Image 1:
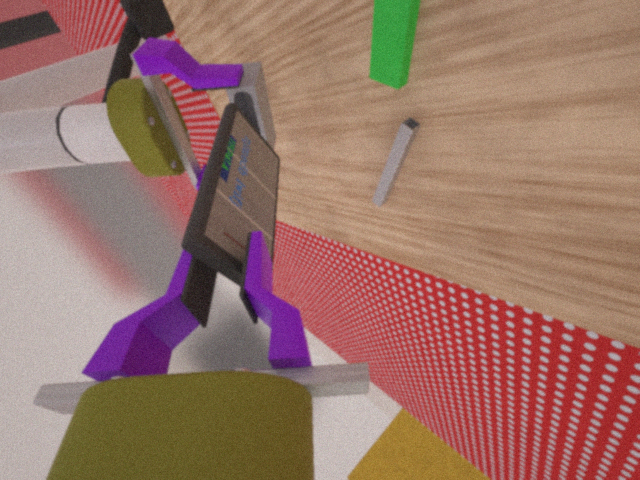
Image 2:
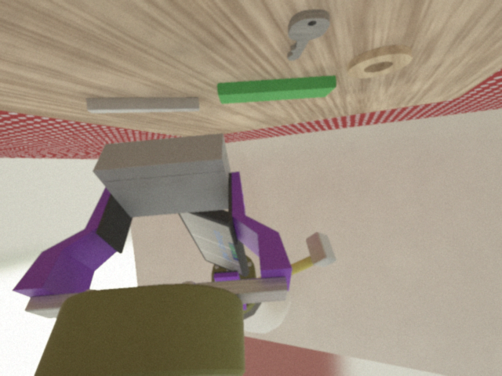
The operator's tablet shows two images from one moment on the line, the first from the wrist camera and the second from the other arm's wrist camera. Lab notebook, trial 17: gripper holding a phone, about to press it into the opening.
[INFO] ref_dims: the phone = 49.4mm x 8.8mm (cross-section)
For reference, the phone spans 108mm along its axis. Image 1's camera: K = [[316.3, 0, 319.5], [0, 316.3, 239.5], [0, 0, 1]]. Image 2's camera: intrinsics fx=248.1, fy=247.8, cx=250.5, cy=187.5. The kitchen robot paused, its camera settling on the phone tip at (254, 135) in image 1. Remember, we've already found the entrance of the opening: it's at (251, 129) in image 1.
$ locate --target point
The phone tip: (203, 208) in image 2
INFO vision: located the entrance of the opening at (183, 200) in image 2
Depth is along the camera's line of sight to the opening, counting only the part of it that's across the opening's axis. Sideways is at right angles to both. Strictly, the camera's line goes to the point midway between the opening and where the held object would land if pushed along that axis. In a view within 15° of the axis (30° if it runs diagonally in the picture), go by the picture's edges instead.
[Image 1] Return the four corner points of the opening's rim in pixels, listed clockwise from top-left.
(231, 92), (250, 91), (267, 160), (251, 161)

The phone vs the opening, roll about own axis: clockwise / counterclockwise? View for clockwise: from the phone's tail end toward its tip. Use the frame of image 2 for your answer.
Counterclockwise

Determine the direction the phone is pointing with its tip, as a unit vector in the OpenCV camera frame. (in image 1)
[-0.04, -0.76, 0.65]

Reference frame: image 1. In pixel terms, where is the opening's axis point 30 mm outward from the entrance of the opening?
(244, 154)

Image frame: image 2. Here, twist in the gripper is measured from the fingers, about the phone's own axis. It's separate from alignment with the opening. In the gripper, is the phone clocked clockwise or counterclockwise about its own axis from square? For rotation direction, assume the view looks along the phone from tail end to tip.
Counterclockwise

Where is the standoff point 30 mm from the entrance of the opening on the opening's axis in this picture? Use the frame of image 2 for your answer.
(196, 225)

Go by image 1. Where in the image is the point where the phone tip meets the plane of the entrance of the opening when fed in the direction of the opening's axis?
(258, 119)

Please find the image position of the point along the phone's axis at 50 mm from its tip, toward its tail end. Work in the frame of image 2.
(216, 240)

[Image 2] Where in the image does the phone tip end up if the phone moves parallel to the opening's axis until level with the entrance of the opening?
(196, 190)

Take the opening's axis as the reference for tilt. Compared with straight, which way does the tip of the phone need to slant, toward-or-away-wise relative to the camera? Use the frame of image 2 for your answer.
Away from the camera

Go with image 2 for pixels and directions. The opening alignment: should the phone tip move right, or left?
Left

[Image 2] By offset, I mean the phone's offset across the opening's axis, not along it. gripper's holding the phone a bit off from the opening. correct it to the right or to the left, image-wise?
to the left

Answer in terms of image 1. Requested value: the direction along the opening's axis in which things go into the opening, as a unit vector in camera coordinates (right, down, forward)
[0.00, -0.76, 0.65]

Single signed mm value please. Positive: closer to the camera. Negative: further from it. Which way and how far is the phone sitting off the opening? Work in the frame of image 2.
-3

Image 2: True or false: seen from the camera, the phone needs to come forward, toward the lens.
True

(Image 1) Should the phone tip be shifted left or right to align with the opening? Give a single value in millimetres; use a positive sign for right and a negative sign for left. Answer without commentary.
-3

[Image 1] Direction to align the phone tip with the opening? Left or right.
Left
